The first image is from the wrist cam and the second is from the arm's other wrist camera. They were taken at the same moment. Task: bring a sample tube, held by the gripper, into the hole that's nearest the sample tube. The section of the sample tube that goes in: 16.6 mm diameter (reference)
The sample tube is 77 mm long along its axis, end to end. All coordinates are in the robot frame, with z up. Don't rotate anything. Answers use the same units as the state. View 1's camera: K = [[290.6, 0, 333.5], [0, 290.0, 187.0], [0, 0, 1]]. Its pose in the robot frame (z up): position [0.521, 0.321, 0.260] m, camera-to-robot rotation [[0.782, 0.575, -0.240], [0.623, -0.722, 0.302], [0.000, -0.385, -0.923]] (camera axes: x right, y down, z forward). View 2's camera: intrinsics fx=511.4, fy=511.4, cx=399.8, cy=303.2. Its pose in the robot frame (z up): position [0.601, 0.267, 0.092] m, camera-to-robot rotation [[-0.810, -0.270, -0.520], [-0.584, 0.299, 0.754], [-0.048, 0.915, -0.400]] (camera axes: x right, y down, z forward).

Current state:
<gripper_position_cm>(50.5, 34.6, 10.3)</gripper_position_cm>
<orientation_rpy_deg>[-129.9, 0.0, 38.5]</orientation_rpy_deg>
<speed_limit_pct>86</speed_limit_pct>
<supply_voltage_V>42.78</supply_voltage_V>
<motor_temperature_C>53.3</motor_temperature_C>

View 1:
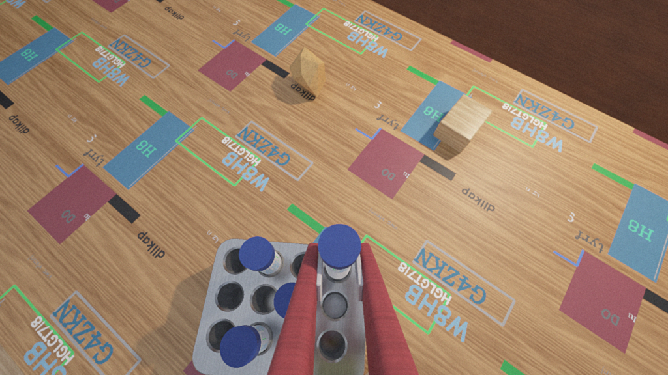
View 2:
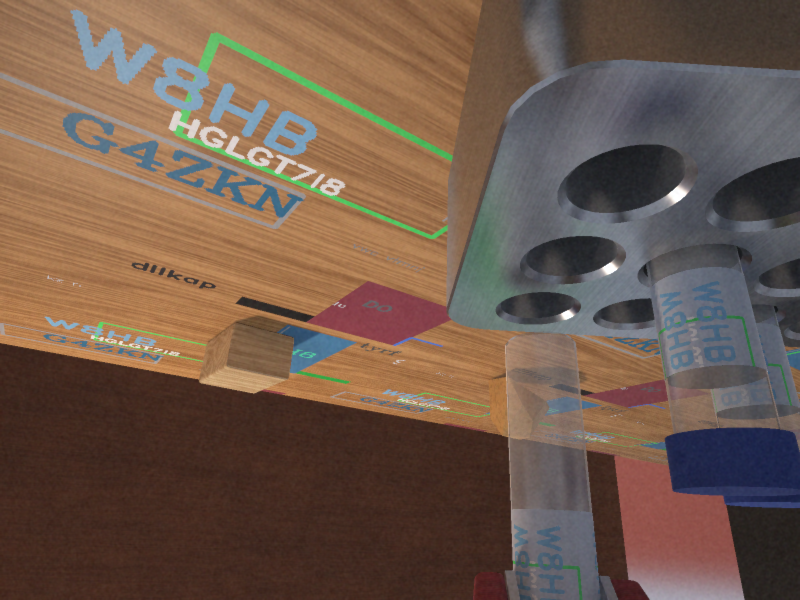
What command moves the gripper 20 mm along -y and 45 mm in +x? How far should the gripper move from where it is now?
(4.5, -2.0, 0.0)
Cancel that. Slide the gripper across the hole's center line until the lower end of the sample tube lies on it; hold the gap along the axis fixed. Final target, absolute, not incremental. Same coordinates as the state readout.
(50.5, 34.6, 10.3)
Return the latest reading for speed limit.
86%
